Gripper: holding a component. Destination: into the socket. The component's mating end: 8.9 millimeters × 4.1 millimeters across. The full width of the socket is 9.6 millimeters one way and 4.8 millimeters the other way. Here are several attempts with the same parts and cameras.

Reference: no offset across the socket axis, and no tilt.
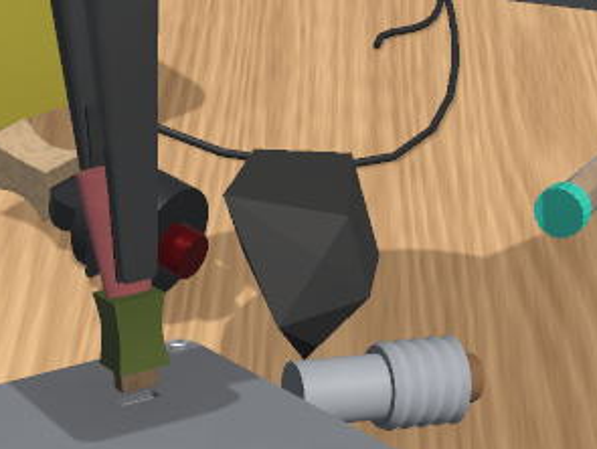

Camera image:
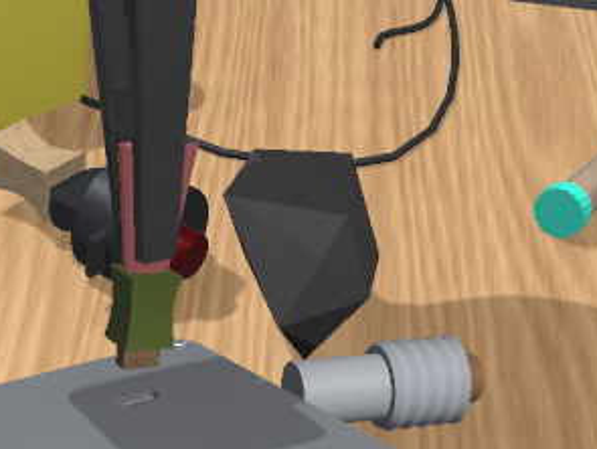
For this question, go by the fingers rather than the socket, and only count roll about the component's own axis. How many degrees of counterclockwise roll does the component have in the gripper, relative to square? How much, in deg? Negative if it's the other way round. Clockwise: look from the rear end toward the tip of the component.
-1
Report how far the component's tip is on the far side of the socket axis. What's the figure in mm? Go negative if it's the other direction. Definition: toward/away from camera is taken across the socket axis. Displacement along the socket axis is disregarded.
4.1
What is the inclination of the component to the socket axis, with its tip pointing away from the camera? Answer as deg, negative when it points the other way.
1
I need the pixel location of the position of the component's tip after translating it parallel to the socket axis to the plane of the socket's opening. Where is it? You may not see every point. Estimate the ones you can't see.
(139, 390)

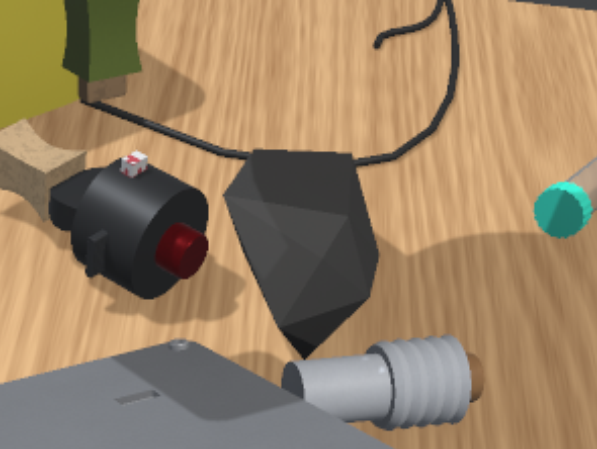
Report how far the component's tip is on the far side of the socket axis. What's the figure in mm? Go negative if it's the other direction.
-1.7
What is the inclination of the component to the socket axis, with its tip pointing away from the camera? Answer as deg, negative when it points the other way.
11
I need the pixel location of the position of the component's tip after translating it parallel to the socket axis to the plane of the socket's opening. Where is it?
(130, 400)

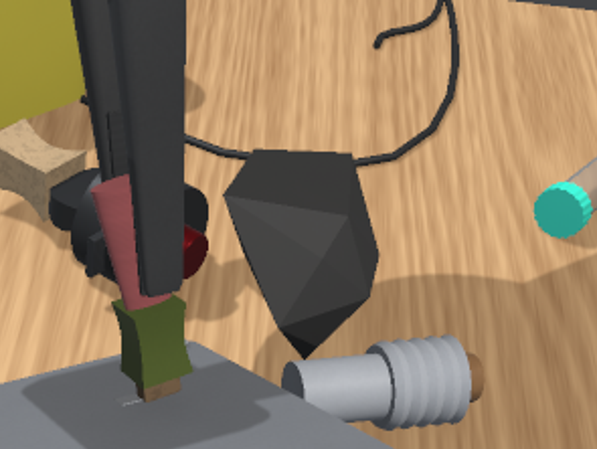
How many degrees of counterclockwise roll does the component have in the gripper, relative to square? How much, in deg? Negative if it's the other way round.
0
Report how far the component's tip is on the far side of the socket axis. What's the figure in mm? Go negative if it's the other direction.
-5.5
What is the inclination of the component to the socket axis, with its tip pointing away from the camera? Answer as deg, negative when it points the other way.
7
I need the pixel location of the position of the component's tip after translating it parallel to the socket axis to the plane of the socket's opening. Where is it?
(160, 404)

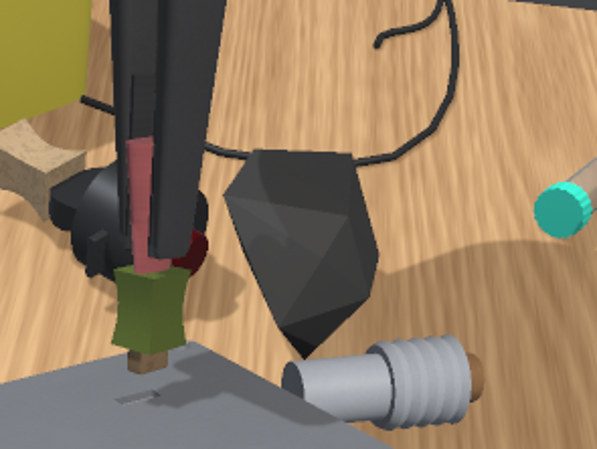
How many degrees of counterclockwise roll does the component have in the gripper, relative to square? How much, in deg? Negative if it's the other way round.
14
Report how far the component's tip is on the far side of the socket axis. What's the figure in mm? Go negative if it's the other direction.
-3.9
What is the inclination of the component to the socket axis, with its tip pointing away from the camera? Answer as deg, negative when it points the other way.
-3
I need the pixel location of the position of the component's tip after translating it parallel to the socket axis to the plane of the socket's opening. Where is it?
(150, 402)
